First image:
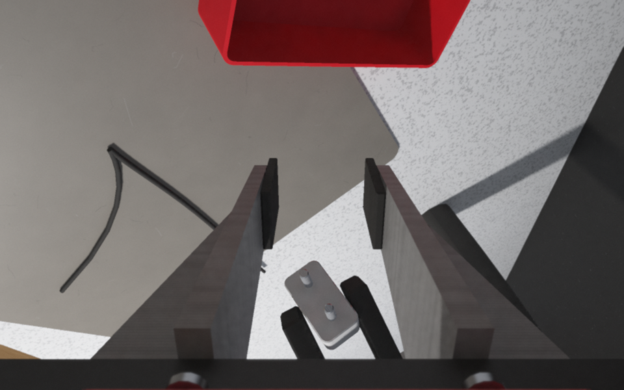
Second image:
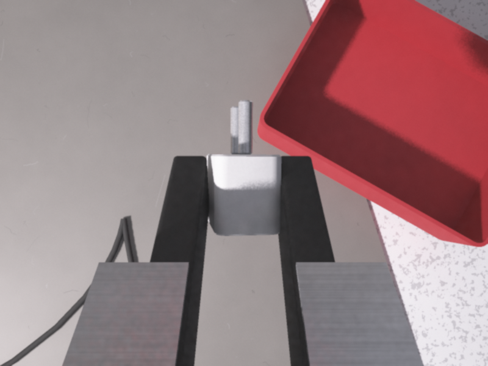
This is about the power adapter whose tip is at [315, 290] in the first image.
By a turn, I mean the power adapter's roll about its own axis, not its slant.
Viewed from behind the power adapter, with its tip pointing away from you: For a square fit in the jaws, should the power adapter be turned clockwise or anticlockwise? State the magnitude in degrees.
9° anticlockwise
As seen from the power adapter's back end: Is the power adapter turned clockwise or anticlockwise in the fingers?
Clockwise
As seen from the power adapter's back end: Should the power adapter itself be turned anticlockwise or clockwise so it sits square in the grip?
Anticlockwise
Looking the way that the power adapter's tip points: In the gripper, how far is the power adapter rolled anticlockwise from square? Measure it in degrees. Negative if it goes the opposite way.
-9
